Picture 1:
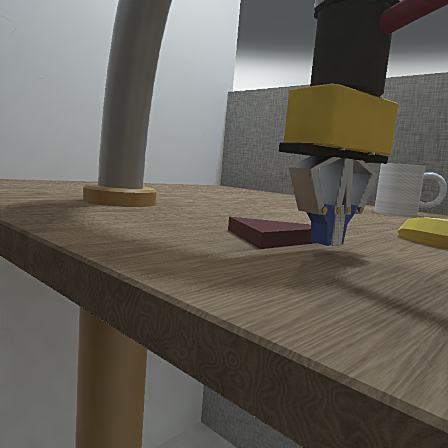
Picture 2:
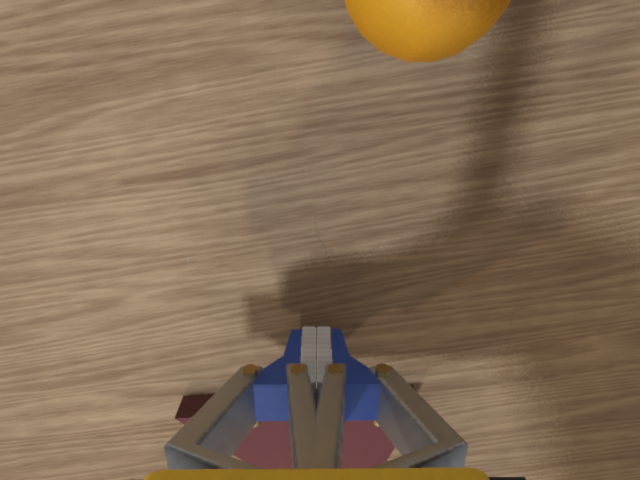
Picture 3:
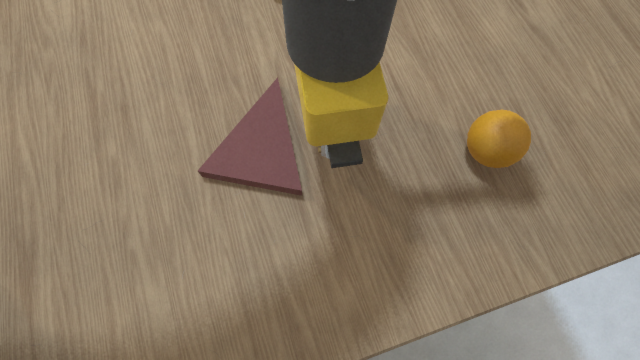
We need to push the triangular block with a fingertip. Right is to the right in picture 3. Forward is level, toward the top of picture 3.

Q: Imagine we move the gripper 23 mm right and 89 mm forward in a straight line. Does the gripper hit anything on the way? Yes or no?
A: No
